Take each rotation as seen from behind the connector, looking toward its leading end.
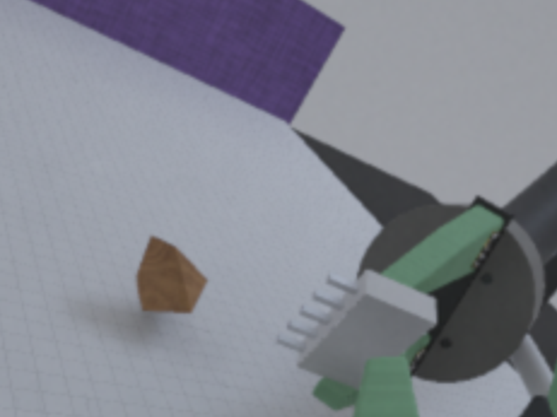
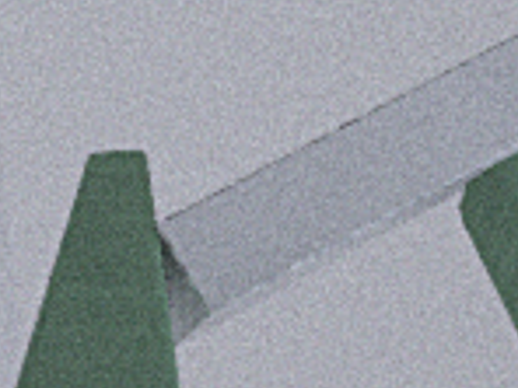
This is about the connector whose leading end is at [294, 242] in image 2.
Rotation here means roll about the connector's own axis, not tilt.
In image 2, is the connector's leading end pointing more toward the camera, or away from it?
away
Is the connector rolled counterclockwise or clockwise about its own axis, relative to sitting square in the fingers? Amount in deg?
counterclockwise, 28°
